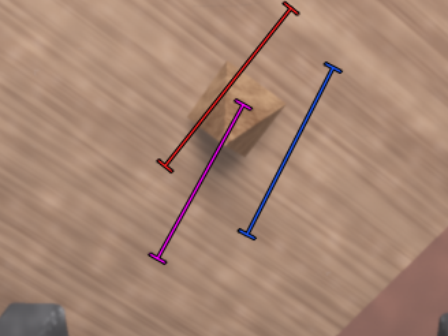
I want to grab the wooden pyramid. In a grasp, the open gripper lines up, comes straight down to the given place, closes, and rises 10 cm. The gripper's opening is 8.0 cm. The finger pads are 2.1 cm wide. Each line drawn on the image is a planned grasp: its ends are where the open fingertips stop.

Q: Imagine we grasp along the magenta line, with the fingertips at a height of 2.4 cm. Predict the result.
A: It's held firmly, and lifts cleanly.
